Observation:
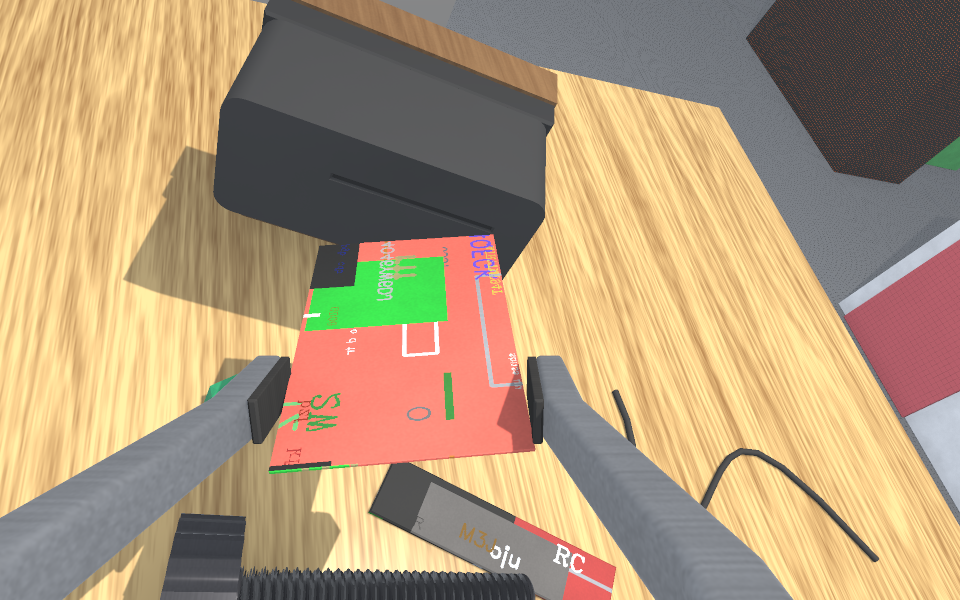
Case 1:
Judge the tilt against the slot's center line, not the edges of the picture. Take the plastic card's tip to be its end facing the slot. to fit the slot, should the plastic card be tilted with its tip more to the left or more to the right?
right
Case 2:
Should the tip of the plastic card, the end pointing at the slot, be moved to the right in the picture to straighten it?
Yes
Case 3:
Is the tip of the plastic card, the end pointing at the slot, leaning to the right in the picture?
No
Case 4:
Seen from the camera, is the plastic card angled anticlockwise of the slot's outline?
Yes
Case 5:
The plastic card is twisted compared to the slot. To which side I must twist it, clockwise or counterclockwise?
Clockwise
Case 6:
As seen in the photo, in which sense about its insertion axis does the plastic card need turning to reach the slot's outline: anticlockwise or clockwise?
clockwise
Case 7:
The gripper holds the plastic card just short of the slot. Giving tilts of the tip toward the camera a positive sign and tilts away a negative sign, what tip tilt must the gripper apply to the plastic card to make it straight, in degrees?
+17°
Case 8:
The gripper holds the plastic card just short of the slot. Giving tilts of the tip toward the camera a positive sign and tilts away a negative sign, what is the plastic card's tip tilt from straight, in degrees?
-17°
